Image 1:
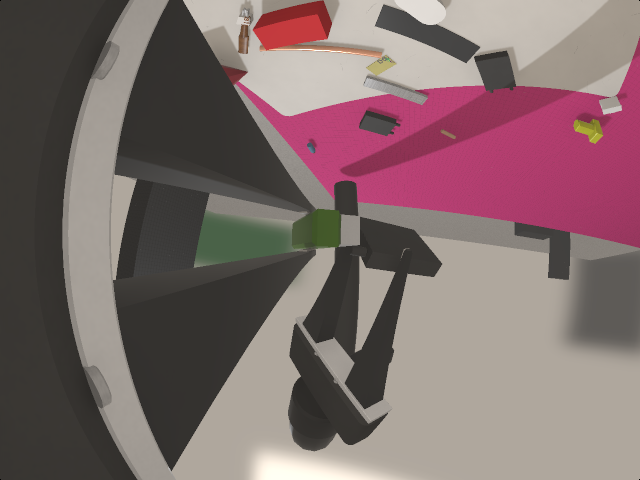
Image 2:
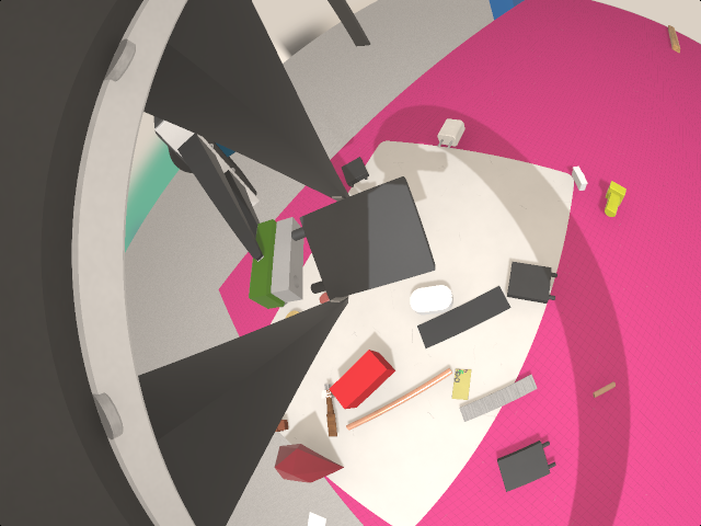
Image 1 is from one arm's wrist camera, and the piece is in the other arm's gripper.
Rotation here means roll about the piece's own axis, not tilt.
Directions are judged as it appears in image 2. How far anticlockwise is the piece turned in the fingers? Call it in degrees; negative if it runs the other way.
10
